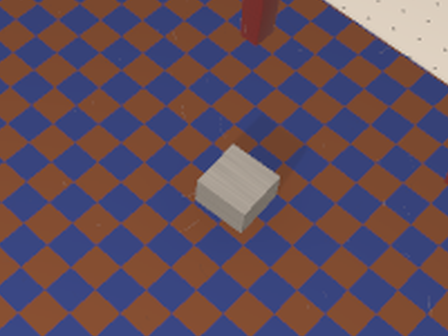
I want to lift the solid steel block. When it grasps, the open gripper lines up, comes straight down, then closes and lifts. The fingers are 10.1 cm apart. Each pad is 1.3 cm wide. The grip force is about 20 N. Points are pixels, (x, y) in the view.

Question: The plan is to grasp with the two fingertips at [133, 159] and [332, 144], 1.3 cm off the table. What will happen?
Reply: It slips out as the fingers close.
